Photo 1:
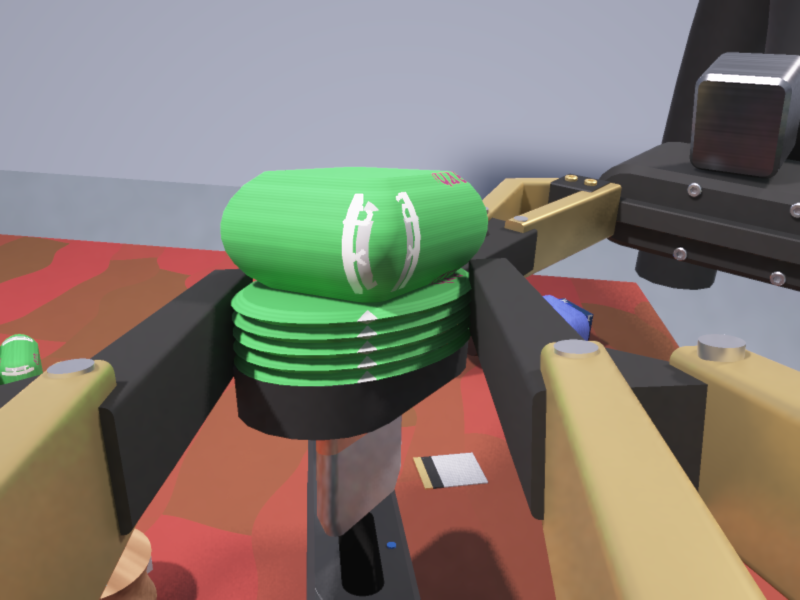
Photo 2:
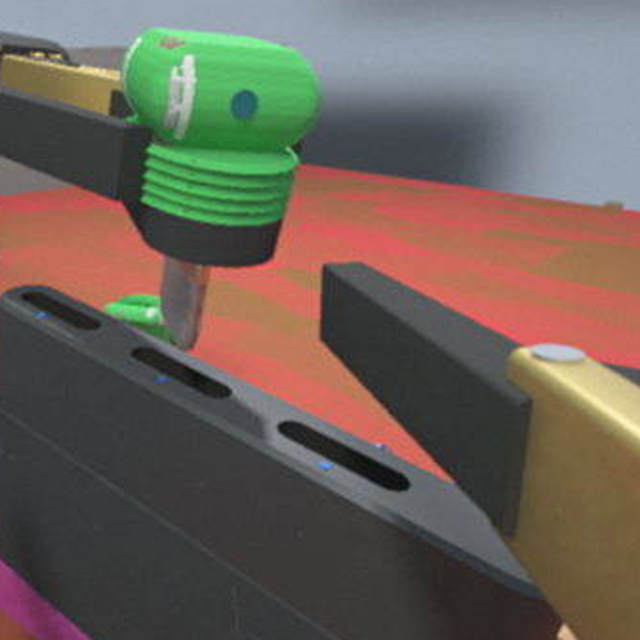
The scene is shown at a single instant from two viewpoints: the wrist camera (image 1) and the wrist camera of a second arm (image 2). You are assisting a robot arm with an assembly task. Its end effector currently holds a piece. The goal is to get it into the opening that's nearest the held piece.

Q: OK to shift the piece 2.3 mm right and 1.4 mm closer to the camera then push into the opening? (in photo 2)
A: No. Twist the piece 37 degrees counterclockwise, as seen from its back end. Then make that move, and slide it straight in.
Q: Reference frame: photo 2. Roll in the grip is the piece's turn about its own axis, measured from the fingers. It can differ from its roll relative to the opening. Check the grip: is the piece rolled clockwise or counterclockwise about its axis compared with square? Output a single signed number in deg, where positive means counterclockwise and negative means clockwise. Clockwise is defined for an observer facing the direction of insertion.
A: -30
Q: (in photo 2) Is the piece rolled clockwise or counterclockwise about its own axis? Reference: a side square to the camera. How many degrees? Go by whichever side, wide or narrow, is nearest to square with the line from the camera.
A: counterclockwise, 17 degrees
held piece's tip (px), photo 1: (361, 508)
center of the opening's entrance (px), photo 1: (358, 547)
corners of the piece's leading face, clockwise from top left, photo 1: (321, 532), (381, 482), (397, 487), (338, 538)
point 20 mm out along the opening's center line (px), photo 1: (360, 463)
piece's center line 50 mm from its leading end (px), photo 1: (363, 271)
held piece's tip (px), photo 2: (176, 329)
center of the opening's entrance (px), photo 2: (179, 371)
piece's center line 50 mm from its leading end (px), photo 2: (206, 127)
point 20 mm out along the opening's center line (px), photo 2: (189, 300)
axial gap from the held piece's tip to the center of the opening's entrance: 11.1 mm
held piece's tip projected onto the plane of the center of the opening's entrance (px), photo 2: (170, 367)
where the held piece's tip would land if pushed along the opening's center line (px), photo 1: (361, 555)
